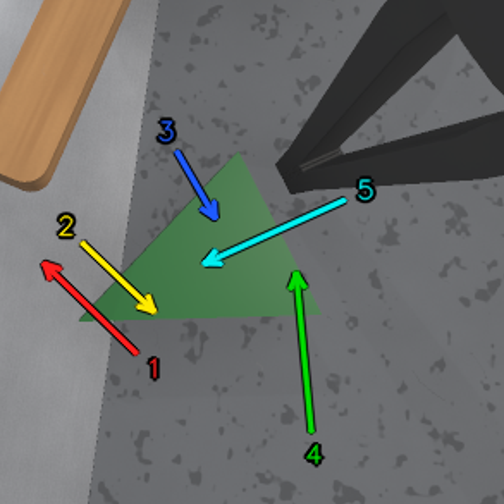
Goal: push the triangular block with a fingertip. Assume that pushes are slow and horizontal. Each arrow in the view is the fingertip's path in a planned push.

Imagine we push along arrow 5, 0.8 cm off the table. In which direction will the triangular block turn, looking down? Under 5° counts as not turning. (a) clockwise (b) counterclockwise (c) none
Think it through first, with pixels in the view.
The push goes from (343, 200) to (205, 263).
In the view, it goes mostly left.
The center of mass is at (204, 262).
The push's line passes through the center of mass.
Pushing left, through the center of mass, slides it with almost no turn.
Answer: c
